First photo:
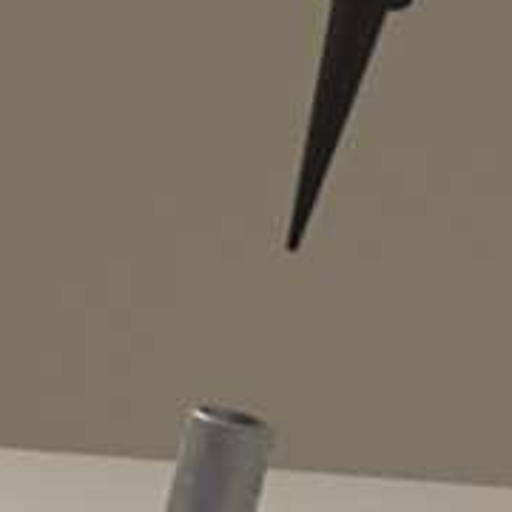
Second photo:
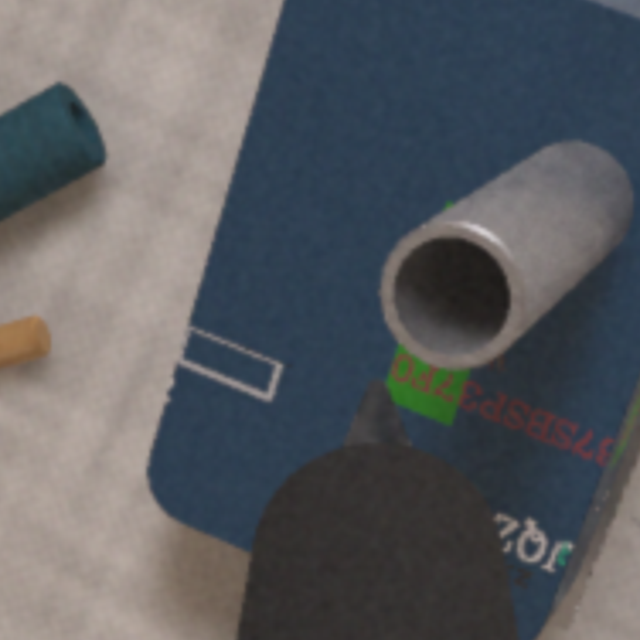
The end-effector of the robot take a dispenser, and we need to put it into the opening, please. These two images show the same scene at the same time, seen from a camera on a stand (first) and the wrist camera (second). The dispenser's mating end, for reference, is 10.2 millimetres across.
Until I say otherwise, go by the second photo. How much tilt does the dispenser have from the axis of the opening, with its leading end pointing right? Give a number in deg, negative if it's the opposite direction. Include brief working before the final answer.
Leading end at (377, 391)
50 mm back along its center line: (377, 582)
If it were straight, that would be at (156, 572)
The difference has a component of 210.5 px right
At about 14.33 px/mm, that's 210.5 / 14.33 = 14.7 mm
Its back end leans asin(14.7 / 50) = 17° that way, so its leading end points left
So: -17
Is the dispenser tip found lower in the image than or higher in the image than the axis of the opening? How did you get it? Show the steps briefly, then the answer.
Leading end at (377, 391), opening at (451, 296)
Gap along the axis ≈ 29.5 mm
Pushed straight in, it lands at (464, 319)
Its miss has a component of 22.1 px down in the image
Scale that way ≈ 9.88 px/mm
Offset = 22.1 / 9.88 = 2.2 mm
So: lower
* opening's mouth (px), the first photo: (234, 417)
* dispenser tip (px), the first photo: (291, 251)
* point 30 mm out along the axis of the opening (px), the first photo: (278, 245)
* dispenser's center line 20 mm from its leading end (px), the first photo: (323, 137)
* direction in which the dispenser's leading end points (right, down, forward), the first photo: [-0.26, 0.96, -0.08]
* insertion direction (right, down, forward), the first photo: [-0.26, 0.94, 0.22]
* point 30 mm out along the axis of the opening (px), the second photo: (360, 366)
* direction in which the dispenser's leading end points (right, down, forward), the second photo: [0.01, -0.30, 0.95]
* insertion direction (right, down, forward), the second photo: [0.30, -0.29, 0.91]
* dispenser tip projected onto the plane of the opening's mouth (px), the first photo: (248, 419)
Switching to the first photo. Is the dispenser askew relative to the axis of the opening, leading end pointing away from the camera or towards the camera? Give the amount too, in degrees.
17 deg towards
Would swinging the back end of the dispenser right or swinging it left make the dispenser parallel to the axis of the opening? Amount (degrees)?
1 deg left
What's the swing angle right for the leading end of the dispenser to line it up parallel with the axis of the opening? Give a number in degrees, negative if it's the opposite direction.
+1
